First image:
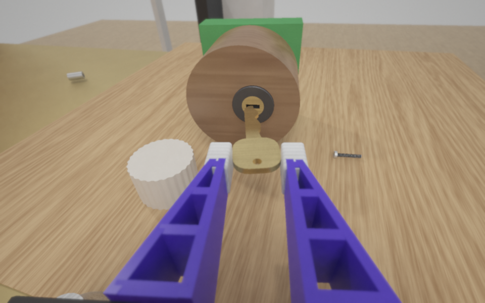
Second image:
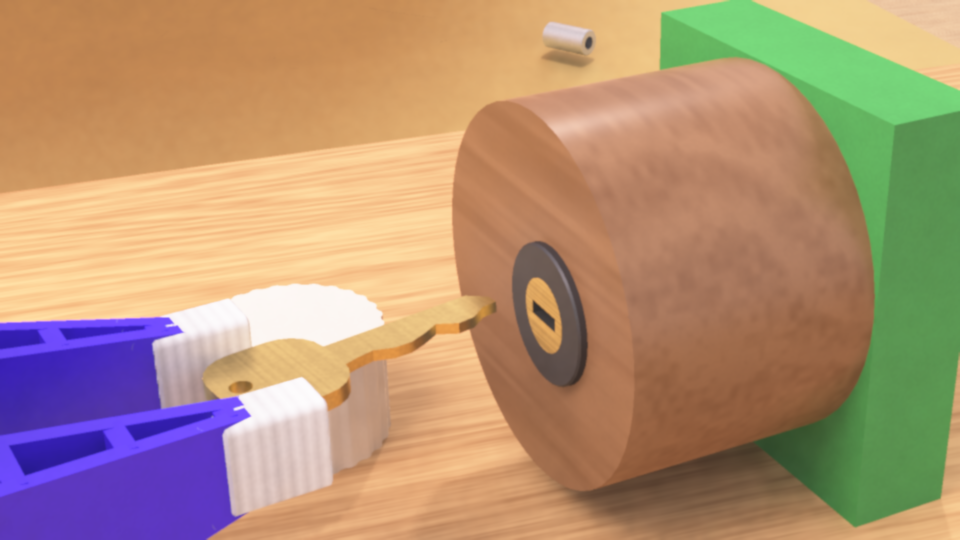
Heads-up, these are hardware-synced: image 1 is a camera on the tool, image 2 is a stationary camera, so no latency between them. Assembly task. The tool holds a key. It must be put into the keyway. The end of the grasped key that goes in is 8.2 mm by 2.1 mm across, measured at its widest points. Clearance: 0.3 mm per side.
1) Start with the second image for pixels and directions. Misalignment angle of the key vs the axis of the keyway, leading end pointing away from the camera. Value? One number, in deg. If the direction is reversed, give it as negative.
8
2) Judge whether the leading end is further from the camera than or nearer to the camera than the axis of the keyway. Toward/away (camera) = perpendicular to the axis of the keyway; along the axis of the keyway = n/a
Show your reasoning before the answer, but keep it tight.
The second image: leading end at [492, 304], keyway at [543, 315]
The first image: leading end at [250, 107], keyway at [252, 106]
Let g be the gap along the axis, d the offset away from the second image's camera, and s the offset downward in the second image
s ≈ -4.2 mm
In the second image it looks 8.4 mm out along the axis: 0.92 g + 0.4 d = 8.4
In the first image it looks -1.0 mm across the axis (right is positive): -0.73 d + 0.69 s = -1.0
Solving: g = 10.3 mm, d = -2.6 mm
Final answer: nearer
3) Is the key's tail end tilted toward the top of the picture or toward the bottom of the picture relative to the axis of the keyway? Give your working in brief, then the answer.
Leading end at [492, 304]
30 mm back along its center line: [347, 356]
If it were straight, that would be at [334, 342]
The difference has a component of 16.8 px toward the bottom of the picture
At about 5.88 px/mm, that's 16.8 / 5.88 = 2.9 mm
Its tail end leans asin(2.9 / 30) = 6° that way, so its leading end points toward the top of the picture
Final answer: down
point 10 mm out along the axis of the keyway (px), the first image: [250, 114]
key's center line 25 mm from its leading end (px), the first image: [253, 131]
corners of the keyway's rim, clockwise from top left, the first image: [245, 104], [259, 104], [259, 108], [246, 108]
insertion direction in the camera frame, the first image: [0.14, -0.62, 0.77]
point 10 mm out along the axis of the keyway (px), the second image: [494, 328]
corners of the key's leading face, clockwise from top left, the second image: [488, 296], [496, 301], [496, 311], [488, 306]
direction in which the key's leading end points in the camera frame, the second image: [0.82, -0.28, 0.50]
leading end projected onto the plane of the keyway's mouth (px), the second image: [543, 291]
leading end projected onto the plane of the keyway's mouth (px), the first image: [252, 99]
